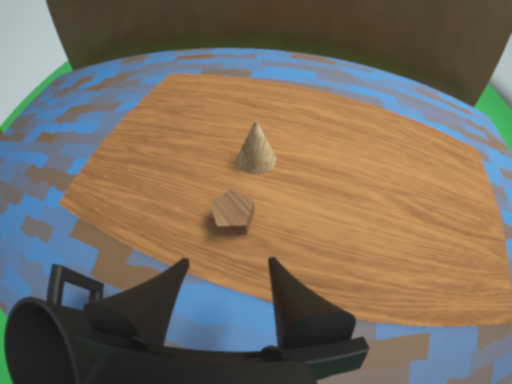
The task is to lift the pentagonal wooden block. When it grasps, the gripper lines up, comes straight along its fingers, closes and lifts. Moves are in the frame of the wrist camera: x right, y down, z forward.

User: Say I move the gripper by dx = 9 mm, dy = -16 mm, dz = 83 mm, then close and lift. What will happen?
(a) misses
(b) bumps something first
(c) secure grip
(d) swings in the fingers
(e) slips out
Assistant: b
